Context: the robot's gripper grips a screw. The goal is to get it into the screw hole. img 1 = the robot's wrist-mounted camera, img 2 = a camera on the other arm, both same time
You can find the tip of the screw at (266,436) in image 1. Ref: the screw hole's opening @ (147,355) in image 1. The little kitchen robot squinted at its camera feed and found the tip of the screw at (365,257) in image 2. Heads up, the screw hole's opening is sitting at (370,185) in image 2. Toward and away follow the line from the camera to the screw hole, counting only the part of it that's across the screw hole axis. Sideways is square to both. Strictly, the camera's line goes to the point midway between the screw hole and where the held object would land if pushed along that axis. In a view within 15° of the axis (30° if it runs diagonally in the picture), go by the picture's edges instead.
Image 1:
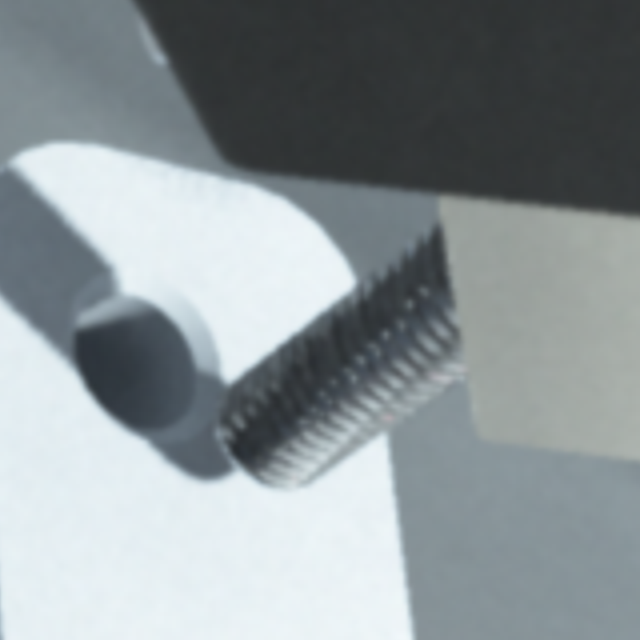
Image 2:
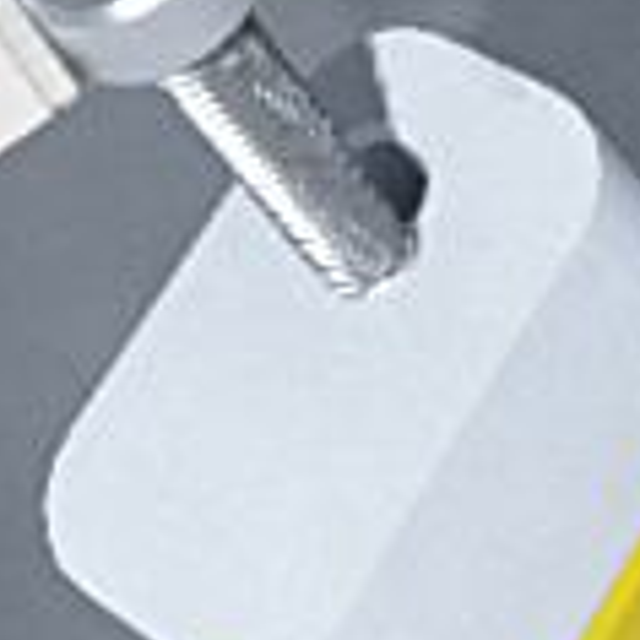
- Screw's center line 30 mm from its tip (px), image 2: (194,32)
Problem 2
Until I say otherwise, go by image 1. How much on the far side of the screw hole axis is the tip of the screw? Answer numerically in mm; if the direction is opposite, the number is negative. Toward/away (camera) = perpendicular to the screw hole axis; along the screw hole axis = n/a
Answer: 2
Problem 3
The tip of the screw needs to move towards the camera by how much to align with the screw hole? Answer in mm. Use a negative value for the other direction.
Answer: 2
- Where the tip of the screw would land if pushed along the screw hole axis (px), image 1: (233,452)
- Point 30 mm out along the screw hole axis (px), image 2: (182,10)
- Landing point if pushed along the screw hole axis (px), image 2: (385,274)
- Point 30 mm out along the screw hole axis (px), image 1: (488,165)
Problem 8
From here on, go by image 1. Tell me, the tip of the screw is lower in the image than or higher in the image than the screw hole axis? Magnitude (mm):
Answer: Lower, 8 mm
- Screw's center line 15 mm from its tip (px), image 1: (418,324)
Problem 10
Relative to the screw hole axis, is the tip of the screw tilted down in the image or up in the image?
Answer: Down
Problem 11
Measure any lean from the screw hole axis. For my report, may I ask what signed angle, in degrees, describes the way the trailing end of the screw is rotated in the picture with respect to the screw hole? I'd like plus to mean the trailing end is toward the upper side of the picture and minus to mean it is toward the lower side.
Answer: +8°
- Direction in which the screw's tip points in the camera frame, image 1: [-0.67, 0.38, 0.64]
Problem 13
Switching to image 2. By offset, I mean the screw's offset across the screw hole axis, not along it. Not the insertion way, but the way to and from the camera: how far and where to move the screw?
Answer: 7 mm farther from the camera
